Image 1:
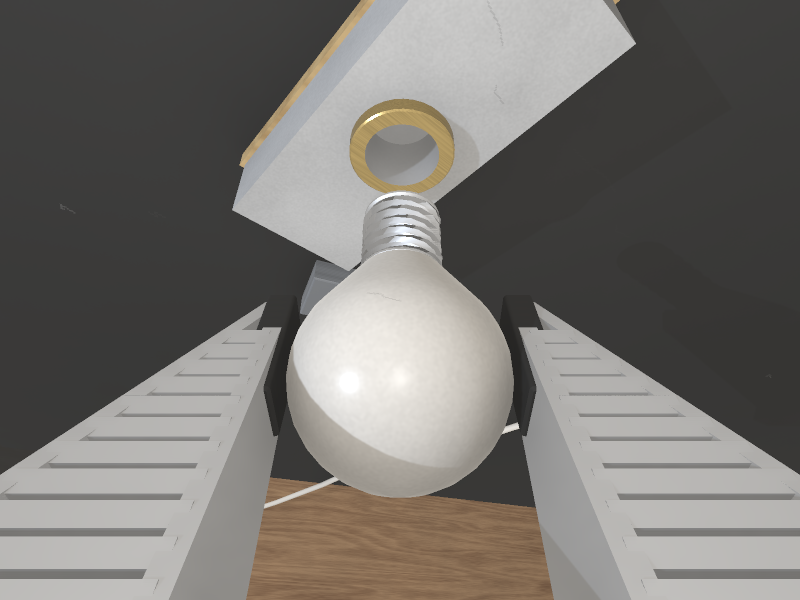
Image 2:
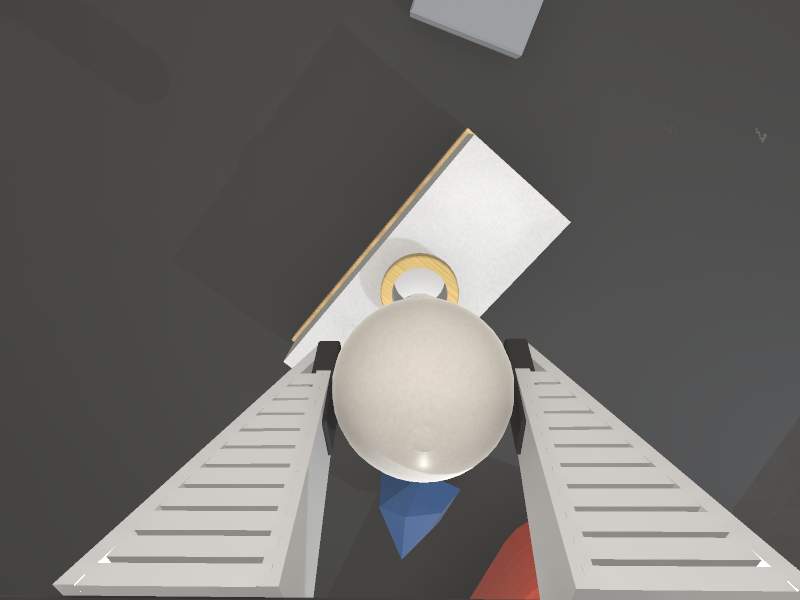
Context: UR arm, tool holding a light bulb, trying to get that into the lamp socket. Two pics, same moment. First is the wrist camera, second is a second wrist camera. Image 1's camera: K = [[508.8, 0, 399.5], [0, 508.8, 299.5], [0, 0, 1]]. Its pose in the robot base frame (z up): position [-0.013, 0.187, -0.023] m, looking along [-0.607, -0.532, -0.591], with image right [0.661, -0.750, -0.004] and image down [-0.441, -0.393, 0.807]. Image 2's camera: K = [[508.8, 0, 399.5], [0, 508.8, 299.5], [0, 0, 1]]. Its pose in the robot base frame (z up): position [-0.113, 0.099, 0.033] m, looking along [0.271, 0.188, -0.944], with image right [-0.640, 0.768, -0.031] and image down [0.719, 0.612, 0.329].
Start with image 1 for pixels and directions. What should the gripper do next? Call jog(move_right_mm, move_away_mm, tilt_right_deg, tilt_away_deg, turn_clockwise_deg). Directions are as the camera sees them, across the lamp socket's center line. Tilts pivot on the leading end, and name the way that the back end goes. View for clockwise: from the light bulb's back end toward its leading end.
jog(0.0, 0.5, 0, 0, 0)
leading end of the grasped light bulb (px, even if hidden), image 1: (402, 217)
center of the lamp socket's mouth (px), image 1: (401, 156)
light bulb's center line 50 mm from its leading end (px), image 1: (399, 438)
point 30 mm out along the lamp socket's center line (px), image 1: (401, 248)
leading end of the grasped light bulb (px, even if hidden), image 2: (419, 320)
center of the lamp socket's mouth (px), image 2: (419, 294)
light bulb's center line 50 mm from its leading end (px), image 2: (423, 413)
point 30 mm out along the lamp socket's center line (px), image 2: (420, 329)
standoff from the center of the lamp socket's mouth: 21.4 mm
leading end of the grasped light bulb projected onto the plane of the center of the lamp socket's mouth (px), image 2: (419, 296)
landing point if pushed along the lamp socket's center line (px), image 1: (402, 155)
